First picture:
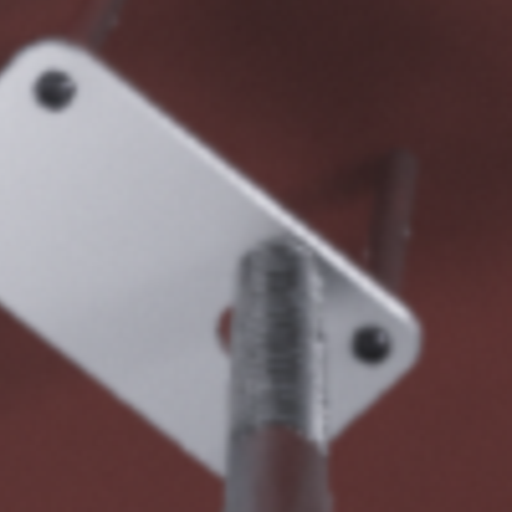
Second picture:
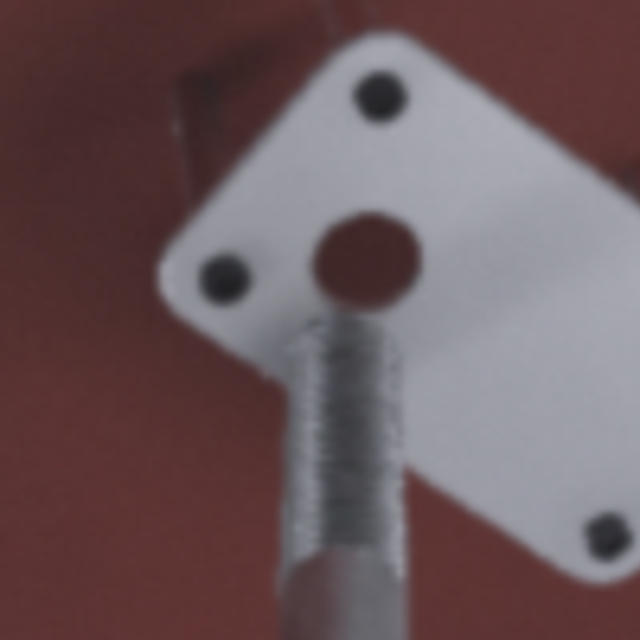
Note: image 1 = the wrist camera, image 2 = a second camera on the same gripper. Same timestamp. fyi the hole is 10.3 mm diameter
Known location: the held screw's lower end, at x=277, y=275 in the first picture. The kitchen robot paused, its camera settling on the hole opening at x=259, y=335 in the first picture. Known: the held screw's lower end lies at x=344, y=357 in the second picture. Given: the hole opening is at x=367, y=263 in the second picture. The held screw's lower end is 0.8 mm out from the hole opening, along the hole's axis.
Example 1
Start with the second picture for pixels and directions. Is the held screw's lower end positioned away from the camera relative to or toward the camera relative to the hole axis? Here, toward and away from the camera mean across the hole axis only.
away
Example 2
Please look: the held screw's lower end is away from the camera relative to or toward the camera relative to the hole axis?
away
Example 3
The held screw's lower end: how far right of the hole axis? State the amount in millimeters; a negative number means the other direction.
-4.2
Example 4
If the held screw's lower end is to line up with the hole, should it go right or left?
right
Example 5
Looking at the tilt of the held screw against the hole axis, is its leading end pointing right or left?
right
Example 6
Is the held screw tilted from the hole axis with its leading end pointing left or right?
right
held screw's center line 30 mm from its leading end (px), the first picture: x=276, y=445
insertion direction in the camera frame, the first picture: [0.15, -0.32, 0.93]
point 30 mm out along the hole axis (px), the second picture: x=423, y=453
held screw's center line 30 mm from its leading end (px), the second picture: x=343, y=571
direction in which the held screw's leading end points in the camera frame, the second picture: [0.01, -0.30, 0.95]
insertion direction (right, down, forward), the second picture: [-0.13, -0.27, 0.96]
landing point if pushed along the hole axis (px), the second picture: x=343, y=352
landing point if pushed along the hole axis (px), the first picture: x=278, y=271
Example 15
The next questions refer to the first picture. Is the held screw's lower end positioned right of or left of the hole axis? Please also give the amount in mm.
right, 0.3 mm
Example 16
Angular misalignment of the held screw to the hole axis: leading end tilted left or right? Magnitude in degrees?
left, 7 degrees
